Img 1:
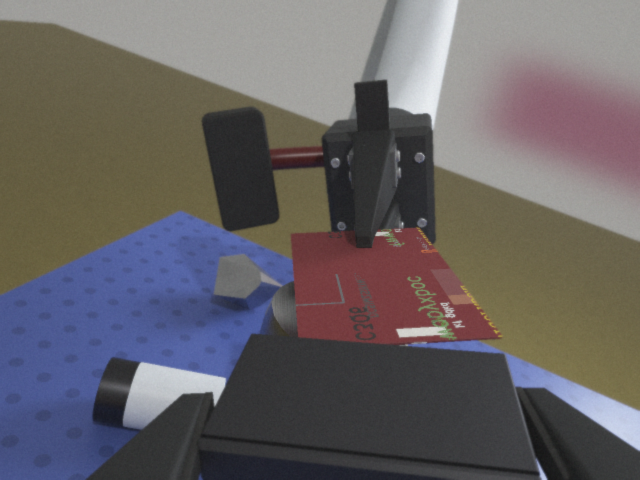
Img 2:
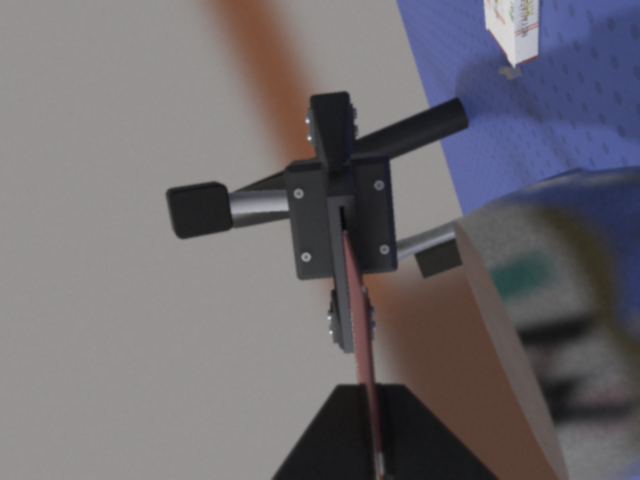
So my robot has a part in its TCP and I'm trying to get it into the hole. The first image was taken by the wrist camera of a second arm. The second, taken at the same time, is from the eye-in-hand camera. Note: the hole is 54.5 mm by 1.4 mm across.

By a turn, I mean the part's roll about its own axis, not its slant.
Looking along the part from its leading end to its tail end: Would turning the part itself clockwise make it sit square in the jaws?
no

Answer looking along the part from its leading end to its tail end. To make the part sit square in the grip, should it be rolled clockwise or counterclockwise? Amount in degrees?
5° counterclockwise
